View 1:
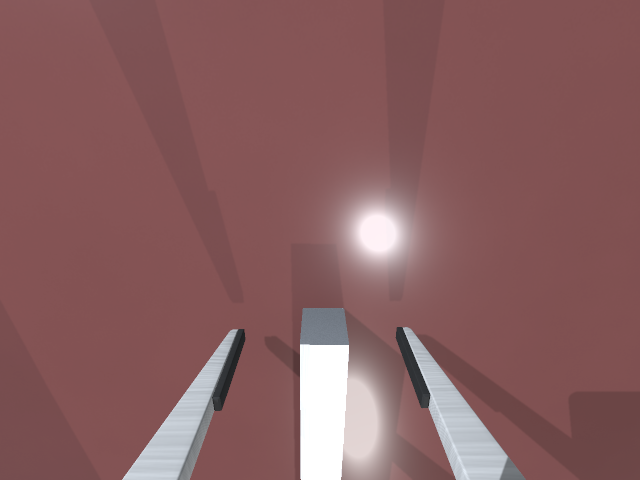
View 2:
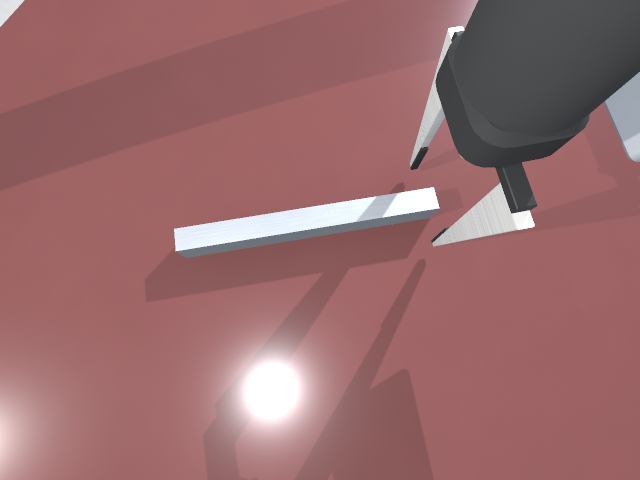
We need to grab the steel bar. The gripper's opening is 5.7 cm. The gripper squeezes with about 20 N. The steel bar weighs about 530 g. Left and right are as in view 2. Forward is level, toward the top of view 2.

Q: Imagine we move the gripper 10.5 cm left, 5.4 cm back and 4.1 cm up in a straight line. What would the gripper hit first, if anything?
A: Nothing
